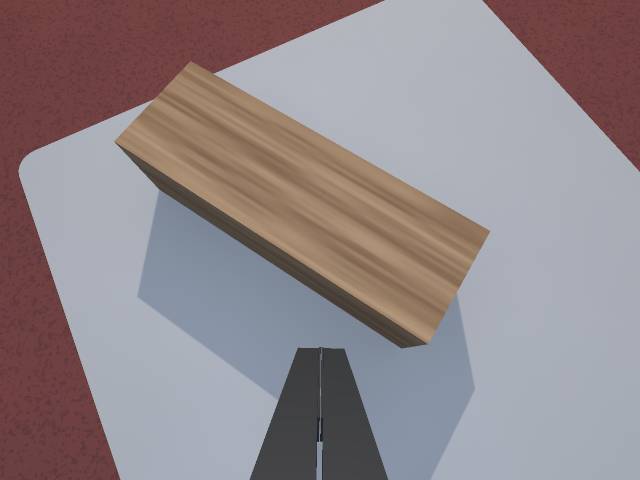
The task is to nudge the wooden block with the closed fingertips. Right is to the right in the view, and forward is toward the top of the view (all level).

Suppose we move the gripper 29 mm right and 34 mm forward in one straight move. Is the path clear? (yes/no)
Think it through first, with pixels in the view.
Path of the gripper's tip: (320, 358) to (398, 263)
Height above the table: 24 mm to 24 mm
After 15 mm, a finger hits the wooden block at (371, 314).
Answer: no

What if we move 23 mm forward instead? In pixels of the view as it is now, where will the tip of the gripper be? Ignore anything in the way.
(320, 292)

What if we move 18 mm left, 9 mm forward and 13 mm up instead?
(264, 328)

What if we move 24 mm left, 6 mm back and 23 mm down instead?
(261, 374)
